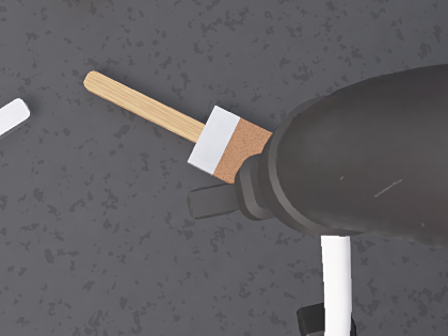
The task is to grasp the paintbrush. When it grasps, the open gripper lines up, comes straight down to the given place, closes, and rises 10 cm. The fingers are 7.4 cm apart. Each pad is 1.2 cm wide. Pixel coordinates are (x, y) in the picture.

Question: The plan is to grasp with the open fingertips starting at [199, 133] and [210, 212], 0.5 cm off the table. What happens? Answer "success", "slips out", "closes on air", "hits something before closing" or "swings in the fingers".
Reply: hits something before closing
